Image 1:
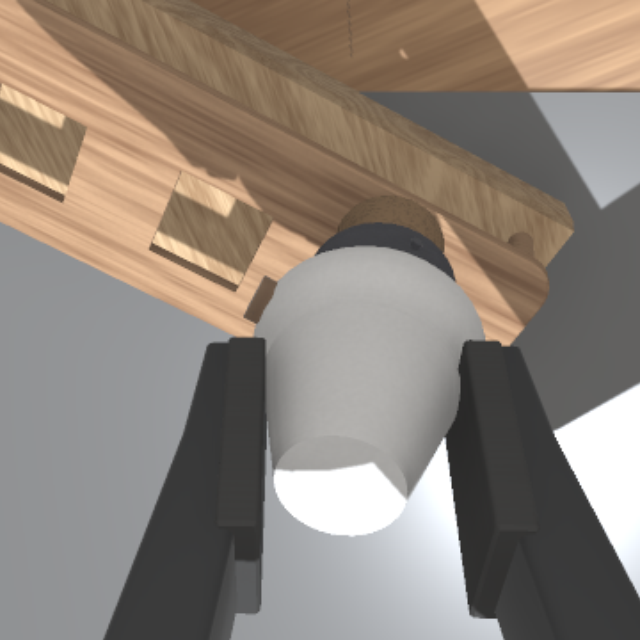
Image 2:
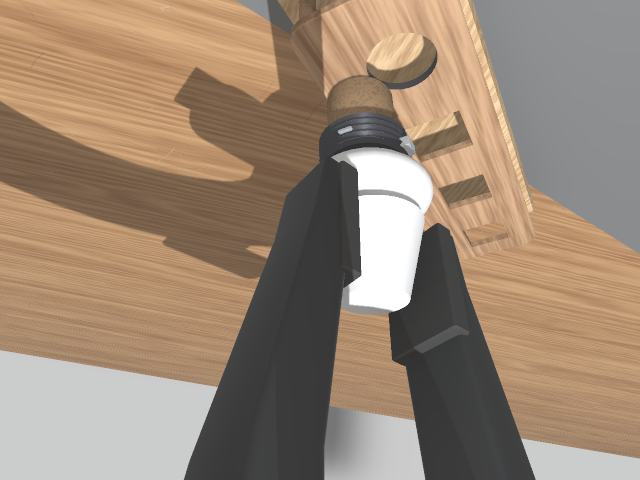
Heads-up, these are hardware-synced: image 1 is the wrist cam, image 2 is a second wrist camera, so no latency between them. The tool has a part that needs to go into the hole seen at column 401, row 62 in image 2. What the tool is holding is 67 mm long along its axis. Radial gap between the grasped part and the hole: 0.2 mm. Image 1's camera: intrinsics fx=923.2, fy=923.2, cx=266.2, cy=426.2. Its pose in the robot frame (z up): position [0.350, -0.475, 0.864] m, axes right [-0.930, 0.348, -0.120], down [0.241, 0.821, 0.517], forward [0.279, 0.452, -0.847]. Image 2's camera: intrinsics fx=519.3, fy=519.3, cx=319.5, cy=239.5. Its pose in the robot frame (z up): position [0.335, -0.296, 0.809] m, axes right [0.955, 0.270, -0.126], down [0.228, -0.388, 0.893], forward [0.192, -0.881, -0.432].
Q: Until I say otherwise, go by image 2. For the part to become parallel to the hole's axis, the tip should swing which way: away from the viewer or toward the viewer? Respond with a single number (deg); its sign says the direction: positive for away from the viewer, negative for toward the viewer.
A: 1.1
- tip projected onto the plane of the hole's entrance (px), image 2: (359, 97)
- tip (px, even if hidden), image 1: (389, 243)

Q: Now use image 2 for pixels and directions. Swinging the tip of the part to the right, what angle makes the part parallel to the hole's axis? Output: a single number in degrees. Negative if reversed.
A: -1.2
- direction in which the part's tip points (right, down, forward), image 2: [-0.02, -0.87, 0.49]
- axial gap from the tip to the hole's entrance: 0.09 cm
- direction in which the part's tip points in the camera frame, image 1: [0.20, -0.62, 0.76]

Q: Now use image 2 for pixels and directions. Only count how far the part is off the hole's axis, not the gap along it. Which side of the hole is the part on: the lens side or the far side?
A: the far side

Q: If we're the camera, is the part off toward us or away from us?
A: away from us
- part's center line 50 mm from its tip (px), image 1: (356, 407)

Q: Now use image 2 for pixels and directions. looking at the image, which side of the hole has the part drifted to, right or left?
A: left

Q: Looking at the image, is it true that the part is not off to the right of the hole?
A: Yes
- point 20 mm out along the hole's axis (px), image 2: (410, 113)
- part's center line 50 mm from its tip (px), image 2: (370, 241)
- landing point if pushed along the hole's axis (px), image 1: (390, 241)
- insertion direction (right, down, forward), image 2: [-0.04, -0.86, 0.51]
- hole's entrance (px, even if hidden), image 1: (377, 318)
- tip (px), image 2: (359, 99)
